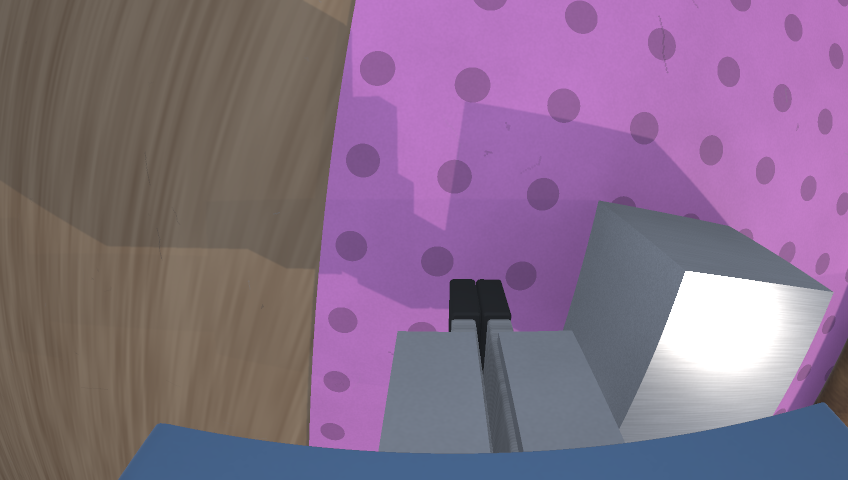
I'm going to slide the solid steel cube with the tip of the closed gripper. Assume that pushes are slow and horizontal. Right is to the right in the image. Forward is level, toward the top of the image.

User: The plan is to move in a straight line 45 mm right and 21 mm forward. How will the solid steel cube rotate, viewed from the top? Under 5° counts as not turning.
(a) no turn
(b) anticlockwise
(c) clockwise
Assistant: c
